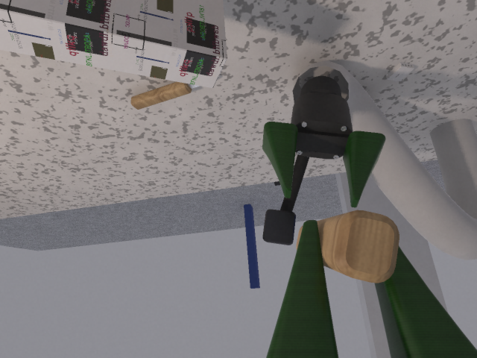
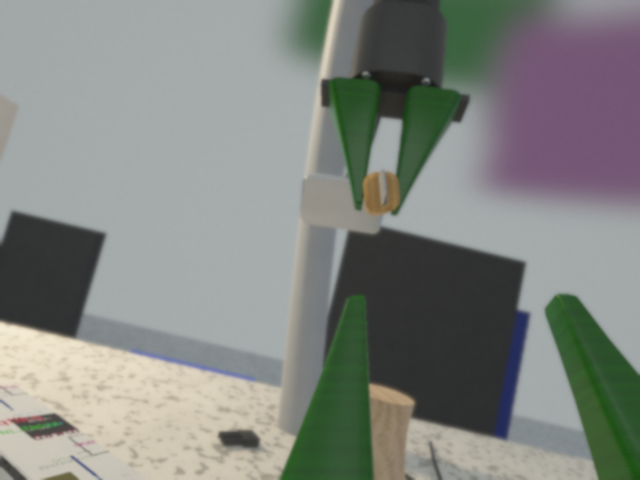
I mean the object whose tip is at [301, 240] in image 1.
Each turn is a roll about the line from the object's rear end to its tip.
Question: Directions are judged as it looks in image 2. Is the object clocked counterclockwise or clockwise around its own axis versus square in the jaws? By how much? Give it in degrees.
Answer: 13 deg counterclockwise
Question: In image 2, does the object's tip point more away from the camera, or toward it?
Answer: Toward
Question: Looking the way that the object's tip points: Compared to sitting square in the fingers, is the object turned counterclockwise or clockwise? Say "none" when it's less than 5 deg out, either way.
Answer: Clockwise
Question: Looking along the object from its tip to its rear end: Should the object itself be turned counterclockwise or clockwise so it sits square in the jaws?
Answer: Clockwise
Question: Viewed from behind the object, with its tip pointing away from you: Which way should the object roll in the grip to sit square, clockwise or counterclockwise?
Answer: Counterclockwise
